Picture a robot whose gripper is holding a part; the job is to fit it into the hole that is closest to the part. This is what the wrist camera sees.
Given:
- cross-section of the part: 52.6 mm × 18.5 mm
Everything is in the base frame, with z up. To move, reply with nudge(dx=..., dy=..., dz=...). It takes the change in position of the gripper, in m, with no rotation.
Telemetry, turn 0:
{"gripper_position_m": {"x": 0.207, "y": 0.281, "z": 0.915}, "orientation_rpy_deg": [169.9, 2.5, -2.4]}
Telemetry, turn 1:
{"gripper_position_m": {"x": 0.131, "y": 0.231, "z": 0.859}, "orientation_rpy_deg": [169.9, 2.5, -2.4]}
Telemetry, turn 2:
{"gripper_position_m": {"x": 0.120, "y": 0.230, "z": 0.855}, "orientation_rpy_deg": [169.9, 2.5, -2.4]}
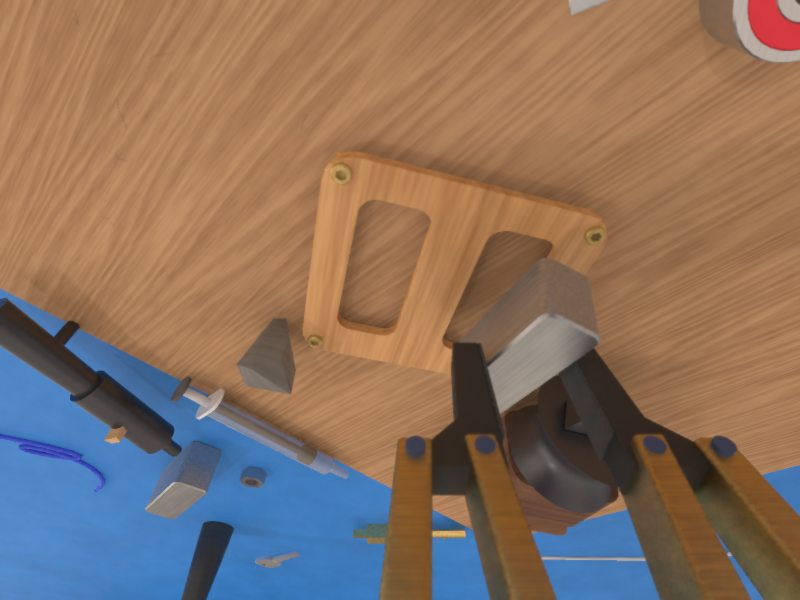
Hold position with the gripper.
nudge(dx=0.000, dy=0.000, dz=0.000)
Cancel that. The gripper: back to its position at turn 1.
nudge(dx=0.011, dy=0.001, dz=0.004)
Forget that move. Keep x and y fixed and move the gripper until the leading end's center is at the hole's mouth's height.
nudge(dx=0.000, dy=0.000, dz=-0.008)
